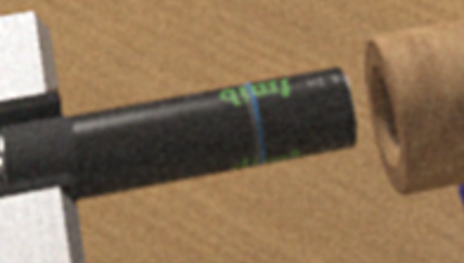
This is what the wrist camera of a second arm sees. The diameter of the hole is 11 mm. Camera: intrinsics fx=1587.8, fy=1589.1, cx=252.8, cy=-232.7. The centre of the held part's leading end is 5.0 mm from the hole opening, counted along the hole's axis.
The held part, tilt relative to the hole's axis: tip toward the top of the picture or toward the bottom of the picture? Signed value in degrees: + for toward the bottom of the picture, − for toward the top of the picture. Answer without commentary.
0
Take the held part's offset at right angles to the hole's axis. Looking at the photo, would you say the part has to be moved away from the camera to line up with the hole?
Yes
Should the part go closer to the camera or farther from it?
Farther
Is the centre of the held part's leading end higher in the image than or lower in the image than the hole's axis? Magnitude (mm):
Higher, 2.0 mm
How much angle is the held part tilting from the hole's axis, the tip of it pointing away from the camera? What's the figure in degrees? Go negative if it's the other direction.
0
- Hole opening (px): (384, 115)
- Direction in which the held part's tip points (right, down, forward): [0.98, -0.15, 0.15]
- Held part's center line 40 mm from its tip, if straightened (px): (36, 164)
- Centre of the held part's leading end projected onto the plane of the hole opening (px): (385, 99)
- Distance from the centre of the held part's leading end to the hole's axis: 3.4 mm
